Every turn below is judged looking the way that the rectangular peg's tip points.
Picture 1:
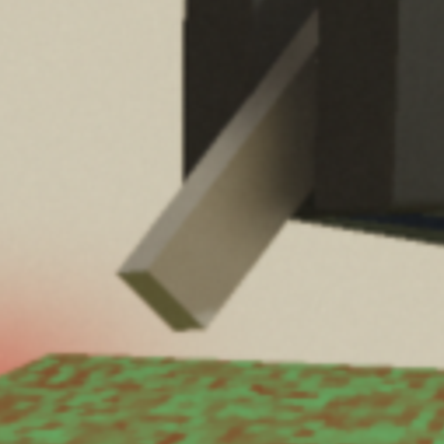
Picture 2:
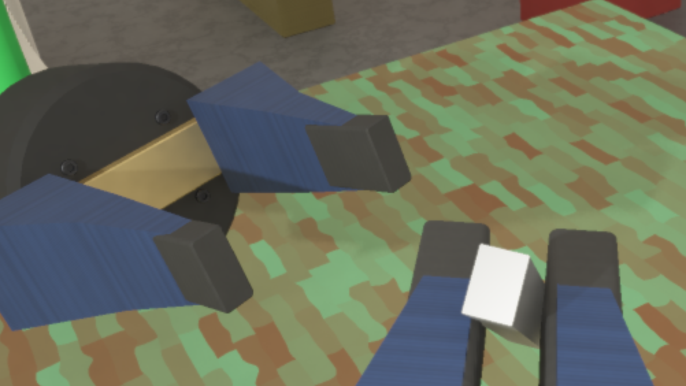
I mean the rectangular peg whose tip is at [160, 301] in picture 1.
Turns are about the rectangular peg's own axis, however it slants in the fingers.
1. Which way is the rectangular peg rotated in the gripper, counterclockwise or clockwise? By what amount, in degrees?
11° clockwise
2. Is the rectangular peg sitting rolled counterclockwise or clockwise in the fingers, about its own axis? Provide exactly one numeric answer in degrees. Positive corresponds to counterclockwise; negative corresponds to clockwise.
-11
